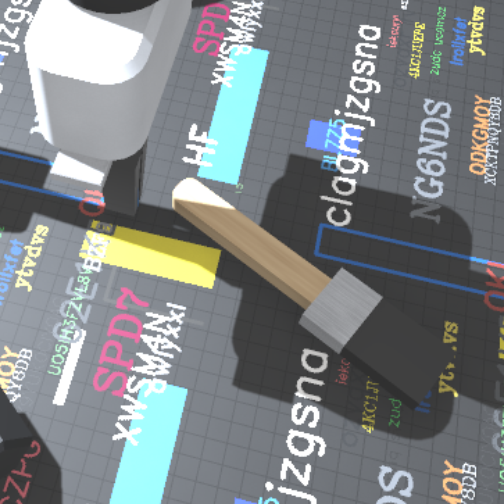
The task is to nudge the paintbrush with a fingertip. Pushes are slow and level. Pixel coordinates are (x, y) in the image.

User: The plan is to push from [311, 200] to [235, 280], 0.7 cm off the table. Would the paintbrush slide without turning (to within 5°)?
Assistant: No.
